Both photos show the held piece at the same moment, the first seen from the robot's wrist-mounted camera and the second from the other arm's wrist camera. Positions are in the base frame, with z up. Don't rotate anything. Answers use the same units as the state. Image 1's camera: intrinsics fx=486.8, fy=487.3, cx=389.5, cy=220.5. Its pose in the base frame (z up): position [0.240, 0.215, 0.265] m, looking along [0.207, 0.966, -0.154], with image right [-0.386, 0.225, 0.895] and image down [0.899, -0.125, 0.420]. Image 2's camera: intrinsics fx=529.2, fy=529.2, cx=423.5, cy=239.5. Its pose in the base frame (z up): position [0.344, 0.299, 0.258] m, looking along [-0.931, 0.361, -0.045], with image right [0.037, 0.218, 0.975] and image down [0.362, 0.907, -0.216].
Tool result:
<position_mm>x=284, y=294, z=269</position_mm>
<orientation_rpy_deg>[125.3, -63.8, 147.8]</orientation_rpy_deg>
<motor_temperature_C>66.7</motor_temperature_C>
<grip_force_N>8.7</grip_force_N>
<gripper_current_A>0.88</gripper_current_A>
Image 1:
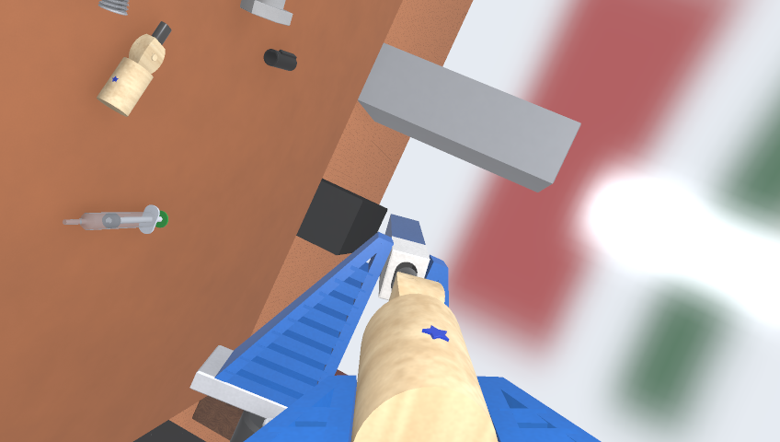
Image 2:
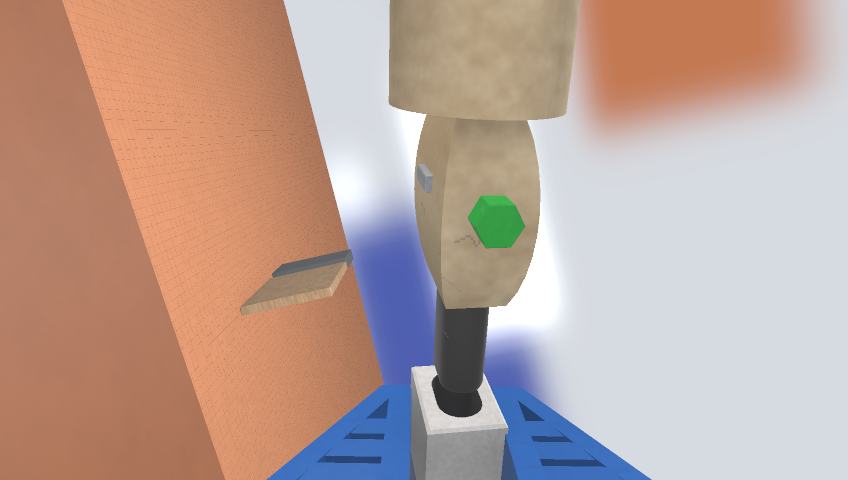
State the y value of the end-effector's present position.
294
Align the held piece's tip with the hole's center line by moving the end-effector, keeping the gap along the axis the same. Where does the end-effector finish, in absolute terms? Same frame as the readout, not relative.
x=284, y=294, z=269
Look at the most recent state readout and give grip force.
8.7 N
